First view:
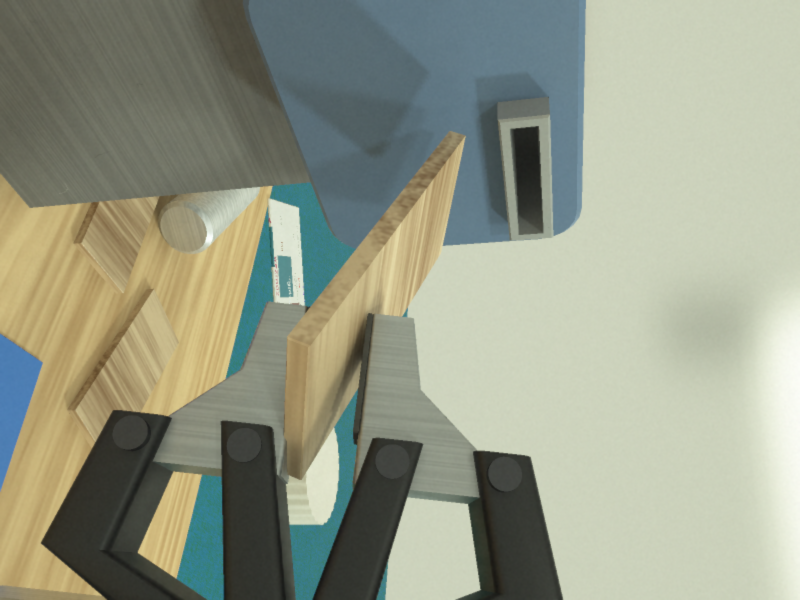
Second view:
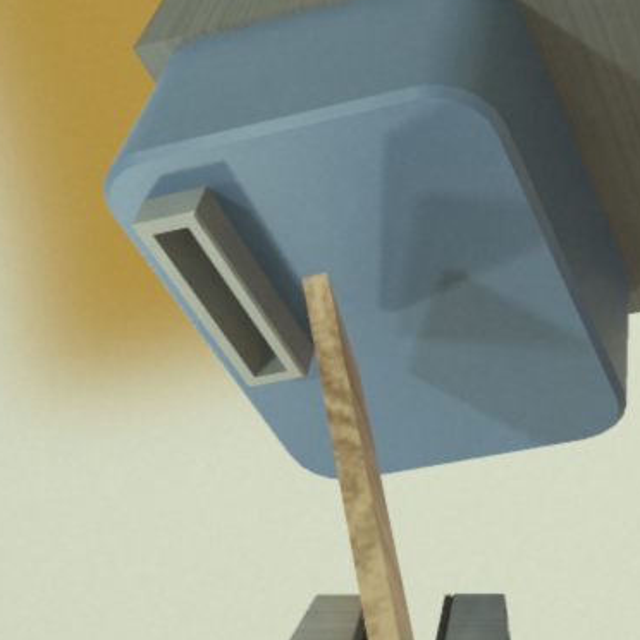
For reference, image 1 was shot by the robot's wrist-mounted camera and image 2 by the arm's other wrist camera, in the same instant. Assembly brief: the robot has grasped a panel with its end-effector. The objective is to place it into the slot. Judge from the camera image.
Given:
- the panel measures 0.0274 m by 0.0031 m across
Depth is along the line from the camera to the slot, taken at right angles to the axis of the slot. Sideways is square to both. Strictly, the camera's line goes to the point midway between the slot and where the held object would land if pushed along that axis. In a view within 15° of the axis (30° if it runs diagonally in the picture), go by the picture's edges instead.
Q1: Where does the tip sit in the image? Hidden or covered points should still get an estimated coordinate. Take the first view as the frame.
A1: [445, 195]
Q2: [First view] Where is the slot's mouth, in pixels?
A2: [528, 185]
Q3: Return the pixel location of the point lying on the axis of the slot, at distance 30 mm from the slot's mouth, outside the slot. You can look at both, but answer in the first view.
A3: [533, 304]
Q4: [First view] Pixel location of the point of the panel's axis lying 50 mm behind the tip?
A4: [337, 352]
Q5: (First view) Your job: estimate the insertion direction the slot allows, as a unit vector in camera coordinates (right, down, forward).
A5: [0.07, -0.80, 0.59]
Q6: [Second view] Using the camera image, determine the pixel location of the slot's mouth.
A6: [223, 306]
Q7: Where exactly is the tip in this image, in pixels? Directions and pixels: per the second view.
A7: [332, 328]
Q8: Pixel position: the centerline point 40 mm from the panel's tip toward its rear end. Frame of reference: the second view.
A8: [387, 610]
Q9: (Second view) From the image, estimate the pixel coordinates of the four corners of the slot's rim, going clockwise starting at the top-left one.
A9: [152, 234], [188, 226], [287, 371], [254, 377]
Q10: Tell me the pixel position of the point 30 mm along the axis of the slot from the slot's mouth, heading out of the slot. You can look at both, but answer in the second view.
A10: [154, 483]
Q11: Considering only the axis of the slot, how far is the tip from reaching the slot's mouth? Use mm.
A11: 5 mm
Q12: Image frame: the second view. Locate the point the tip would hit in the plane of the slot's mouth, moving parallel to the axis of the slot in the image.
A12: [339, 303]
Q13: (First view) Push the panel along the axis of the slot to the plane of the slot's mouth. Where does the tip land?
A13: [446, 178]
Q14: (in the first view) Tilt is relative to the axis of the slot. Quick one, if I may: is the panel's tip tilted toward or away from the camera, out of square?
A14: Away
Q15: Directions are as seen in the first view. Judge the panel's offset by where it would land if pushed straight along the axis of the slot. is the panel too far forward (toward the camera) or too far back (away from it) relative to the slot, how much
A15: too far forward, 2 mm
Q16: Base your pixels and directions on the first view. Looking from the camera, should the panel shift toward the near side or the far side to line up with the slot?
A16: Far side
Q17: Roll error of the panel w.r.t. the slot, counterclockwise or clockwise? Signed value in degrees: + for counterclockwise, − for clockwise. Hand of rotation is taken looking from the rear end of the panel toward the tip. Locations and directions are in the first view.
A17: -15
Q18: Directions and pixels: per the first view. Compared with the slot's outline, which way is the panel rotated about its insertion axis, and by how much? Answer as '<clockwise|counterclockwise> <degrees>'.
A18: clockwise 15
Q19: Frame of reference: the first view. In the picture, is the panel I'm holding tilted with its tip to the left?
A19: No
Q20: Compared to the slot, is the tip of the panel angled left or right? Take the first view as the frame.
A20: Right.
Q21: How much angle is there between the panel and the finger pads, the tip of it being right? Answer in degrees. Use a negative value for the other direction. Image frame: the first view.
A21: 18
